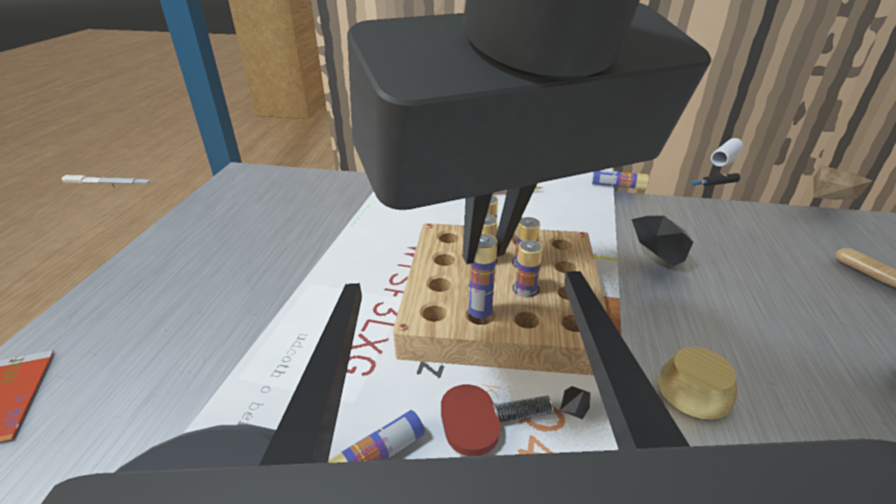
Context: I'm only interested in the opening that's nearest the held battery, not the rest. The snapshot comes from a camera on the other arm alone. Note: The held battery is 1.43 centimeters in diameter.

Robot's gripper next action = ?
It's lined up and straight, so guide it straight in.
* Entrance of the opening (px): [480, 314]
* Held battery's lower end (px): [480, 310]
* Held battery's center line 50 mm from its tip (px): [484, 240]
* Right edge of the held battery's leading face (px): [492, 311]
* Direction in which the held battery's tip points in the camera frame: [0.00, 0.82, 0.57]
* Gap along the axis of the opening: 3.2 mm
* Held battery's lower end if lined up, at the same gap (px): [480, 310]
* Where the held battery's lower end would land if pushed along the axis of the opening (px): [480, 314]
